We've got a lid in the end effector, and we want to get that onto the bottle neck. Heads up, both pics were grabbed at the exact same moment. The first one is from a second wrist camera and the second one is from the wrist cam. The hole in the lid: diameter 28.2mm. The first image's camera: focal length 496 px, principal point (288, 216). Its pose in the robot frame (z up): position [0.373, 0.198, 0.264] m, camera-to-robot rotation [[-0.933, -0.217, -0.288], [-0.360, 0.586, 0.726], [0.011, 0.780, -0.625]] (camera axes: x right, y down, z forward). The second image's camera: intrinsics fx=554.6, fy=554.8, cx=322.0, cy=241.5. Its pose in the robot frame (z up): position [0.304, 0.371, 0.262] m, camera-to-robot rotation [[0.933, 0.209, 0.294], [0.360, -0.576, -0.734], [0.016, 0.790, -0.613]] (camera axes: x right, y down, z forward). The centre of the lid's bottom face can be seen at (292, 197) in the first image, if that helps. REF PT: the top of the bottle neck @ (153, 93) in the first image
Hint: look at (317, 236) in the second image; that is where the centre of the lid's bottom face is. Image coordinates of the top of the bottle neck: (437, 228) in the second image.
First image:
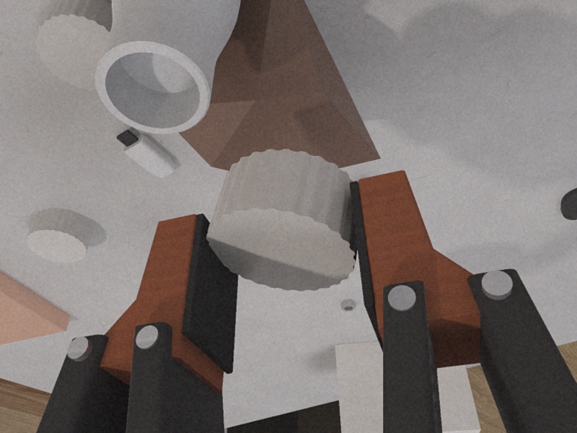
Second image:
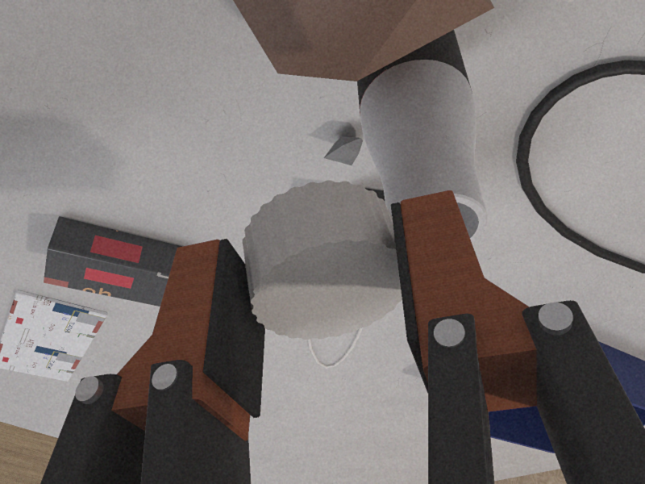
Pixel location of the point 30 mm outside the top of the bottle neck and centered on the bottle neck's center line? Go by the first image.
(128, 189)
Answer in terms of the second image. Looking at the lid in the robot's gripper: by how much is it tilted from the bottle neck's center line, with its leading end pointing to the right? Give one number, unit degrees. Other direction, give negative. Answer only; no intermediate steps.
-11
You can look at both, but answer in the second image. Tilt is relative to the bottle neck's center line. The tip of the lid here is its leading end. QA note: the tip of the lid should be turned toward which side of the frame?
Right
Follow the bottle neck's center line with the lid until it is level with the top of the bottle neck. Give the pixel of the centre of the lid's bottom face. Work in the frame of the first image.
(291, 149)
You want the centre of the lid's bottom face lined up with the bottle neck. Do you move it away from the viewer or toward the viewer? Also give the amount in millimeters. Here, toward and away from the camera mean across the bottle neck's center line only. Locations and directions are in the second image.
away, 22.9 mm
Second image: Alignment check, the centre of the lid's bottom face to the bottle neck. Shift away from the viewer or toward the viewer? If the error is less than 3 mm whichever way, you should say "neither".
away
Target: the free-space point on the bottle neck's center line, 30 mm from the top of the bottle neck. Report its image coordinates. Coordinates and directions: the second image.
(456, 327)
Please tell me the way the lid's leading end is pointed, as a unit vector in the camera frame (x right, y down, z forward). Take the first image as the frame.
[0.17, -0.80, 0.58]
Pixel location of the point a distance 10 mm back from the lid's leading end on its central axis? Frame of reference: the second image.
(327, 271)
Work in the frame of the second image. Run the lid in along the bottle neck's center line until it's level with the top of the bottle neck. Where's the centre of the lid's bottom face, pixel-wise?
(317, 181)
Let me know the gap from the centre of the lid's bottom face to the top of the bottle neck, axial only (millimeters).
16.8 mm
